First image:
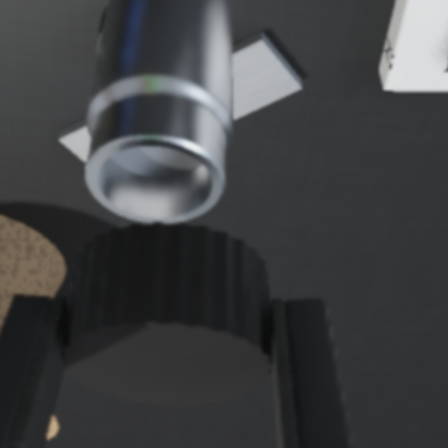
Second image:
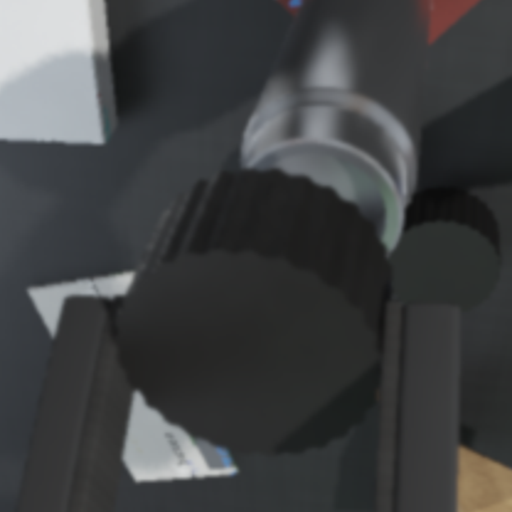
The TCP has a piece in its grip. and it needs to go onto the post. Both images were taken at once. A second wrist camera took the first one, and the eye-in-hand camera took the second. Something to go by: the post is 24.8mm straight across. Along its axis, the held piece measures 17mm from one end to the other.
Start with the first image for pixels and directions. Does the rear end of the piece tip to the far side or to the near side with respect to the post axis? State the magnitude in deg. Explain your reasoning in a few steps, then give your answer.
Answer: If it were straight, the piece would be seen about 59° from end-on
It's seen about 59° from end-on
Its rear end leans 59 - 59 = 0°
Answer: 0°

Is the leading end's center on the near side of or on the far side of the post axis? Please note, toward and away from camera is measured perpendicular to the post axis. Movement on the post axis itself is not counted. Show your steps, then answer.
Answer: The first image: leading end at [171, 276], post at [154, 184]
The second image: leading end at [270, 273], post at [316, 215]
Let g be the gap along the axis, d the offset away from the first image's camera, and s the offset to the right in the first image
s ≈ 3.8 mm
In the first image it looks 14.9 mm out along the axis: 0.79 g + 0.62 d - 0.01 s = 14.9
In the second image it looks 8.6 mm out along the axis: 0.57 g - 0.81 d + 0.13 s = 8.6
Solving: g = 17.2 mm, d = 2.1 mm
Answer: far side
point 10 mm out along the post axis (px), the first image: [150, 230]
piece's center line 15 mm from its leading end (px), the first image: [167, 358]
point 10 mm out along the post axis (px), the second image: [307, 256]
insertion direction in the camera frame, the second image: [0.02, -0.56, 0.83]
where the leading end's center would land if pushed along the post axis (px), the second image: [290, 200]
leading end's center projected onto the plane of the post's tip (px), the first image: [175, 193]
